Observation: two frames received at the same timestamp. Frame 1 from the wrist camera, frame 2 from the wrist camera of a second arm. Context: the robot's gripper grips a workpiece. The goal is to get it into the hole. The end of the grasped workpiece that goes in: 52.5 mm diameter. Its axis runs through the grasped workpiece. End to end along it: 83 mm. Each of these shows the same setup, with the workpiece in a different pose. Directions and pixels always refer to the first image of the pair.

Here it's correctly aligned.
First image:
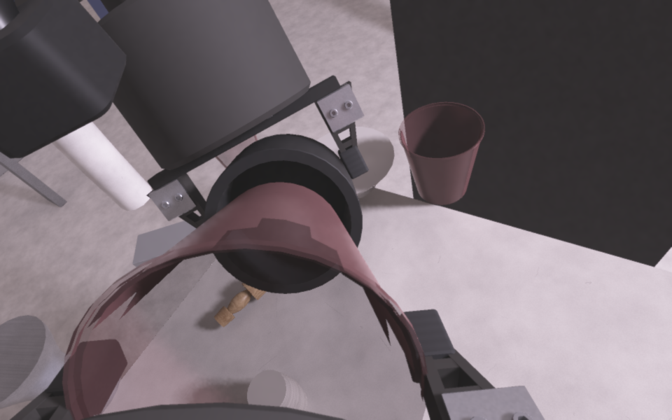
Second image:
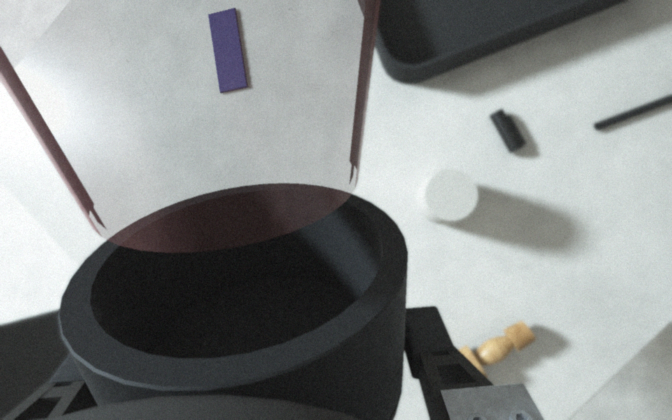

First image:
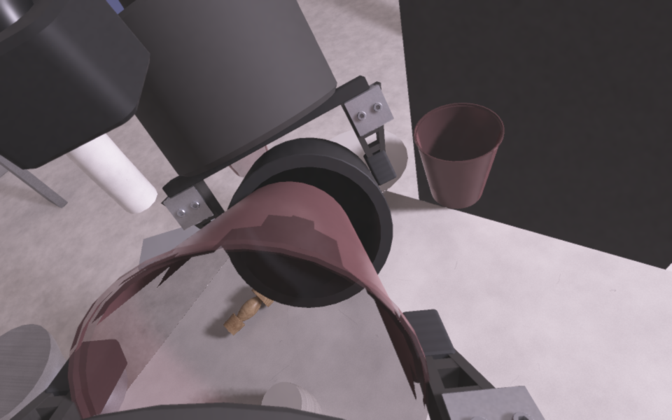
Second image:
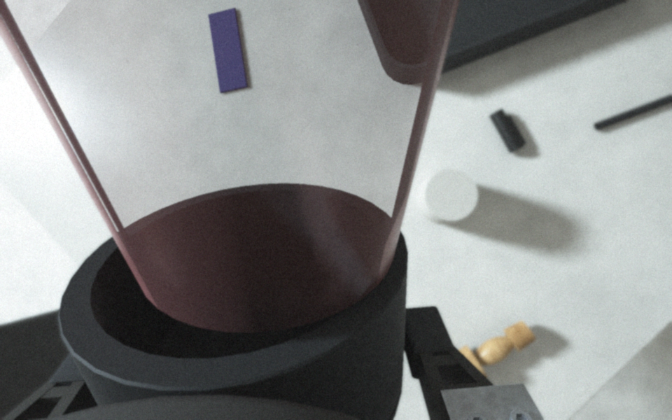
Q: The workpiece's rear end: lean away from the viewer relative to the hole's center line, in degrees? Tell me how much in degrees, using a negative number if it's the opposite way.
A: 0
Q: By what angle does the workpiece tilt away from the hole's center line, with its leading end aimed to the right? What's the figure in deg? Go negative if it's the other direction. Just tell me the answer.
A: 3
